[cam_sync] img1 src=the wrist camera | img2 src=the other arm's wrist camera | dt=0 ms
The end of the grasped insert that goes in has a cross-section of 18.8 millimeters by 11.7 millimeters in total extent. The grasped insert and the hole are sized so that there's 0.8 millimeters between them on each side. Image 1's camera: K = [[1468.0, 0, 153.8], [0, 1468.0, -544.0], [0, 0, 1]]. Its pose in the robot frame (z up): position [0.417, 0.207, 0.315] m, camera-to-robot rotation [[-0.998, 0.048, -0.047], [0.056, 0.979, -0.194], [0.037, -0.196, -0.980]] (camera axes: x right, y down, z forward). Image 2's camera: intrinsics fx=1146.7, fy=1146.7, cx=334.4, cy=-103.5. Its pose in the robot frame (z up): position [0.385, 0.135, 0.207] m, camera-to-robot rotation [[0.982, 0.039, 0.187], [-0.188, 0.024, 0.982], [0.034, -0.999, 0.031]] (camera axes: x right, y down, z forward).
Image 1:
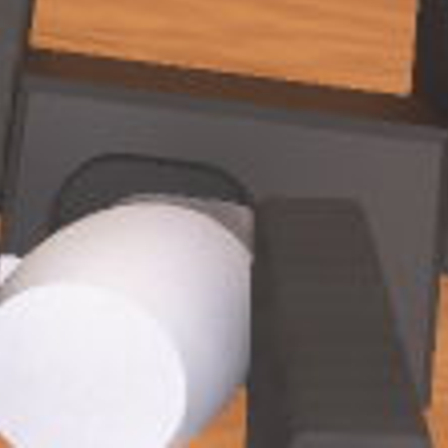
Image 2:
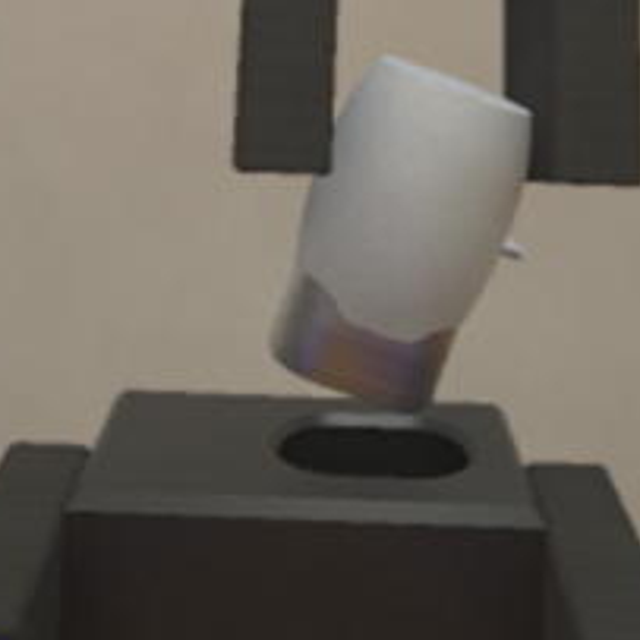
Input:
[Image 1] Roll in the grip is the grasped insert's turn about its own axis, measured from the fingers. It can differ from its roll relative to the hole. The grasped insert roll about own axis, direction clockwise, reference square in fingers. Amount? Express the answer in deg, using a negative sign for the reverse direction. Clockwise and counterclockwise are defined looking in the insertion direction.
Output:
0
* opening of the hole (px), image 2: (373, 444)
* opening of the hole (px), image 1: (154, 236)
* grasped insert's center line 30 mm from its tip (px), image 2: (447, 108)
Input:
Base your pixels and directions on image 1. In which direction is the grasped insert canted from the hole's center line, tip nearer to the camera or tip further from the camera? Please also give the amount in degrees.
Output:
further, 6°
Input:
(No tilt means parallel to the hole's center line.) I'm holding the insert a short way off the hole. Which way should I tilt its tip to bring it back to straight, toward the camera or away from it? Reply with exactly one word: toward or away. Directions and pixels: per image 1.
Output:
toward
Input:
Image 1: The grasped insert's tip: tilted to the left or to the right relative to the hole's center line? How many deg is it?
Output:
right, 18°
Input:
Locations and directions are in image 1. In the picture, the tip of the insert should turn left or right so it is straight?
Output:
left
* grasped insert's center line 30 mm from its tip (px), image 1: (88, 365)
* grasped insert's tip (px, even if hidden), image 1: (190, 260)
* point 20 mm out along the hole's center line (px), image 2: (380, 254)
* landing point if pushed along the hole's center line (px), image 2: (344, 444)
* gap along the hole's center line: 7 mm
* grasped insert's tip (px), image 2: (346, 373)
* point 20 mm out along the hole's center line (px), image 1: (161, 309)
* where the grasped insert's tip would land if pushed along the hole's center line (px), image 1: (186, 236)
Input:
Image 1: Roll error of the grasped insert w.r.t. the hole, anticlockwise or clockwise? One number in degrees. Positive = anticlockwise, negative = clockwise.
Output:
+6
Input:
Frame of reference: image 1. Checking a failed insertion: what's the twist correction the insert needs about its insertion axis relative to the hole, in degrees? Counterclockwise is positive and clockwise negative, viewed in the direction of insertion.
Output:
-6°
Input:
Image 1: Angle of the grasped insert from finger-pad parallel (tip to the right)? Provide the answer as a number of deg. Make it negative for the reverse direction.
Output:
+17
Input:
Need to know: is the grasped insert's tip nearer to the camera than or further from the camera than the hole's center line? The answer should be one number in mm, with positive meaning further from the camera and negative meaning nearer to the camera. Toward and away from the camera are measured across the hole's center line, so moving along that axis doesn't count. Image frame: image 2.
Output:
-1
